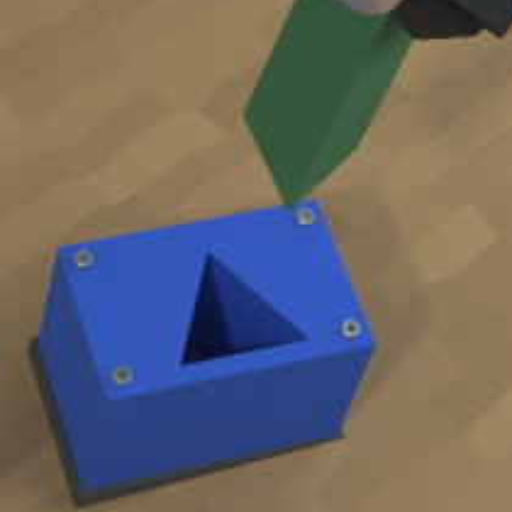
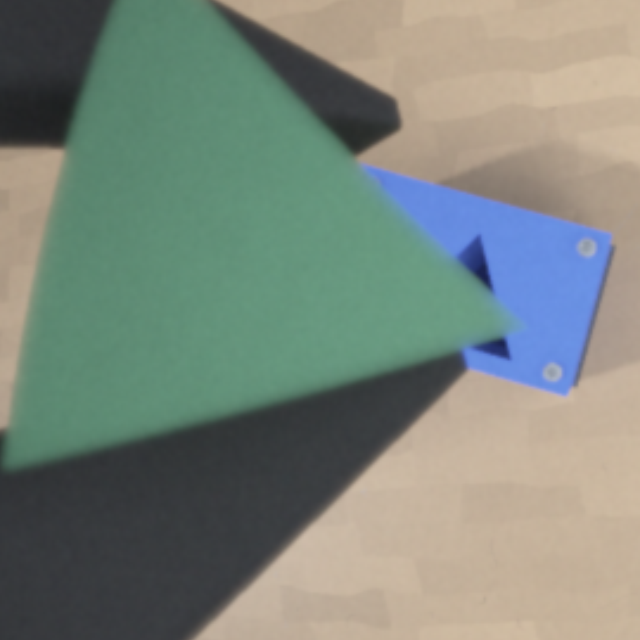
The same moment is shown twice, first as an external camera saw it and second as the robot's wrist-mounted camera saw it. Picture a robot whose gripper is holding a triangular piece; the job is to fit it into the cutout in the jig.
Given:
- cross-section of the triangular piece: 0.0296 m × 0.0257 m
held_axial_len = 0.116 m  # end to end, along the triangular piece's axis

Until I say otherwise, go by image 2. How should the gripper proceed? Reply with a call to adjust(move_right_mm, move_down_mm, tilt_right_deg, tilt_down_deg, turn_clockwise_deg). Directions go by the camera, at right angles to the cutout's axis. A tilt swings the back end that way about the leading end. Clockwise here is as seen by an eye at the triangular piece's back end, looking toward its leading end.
adjust(-5.8, 1.8, -7, -1, 33)

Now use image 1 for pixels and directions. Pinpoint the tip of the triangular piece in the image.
(296, 158)

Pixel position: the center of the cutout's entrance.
(232, 317)

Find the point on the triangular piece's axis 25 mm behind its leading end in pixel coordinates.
(327, 94)

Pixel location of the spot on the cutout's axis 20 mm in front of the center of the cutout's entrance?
(246, 277)

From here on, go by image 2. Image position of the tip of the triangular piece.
(424, 291)

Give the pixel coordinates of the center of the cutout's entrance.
(459, 305)

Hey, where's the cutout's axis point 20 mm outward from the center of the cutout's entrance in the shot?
(444, 304)

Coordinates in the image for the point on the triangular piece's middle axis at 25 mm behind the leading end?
(409, 287)

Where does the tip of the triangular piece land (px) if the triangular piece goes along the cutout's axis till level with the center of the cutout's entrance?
(479, 299)

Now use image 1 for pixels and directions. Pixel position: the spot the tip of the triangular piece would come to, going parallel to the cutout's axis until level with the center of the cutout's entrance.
(246, 303)

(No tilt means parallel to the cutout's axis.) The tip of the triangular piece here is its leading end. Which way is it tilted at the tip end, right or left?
left

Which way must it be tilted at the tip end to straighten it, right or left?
right
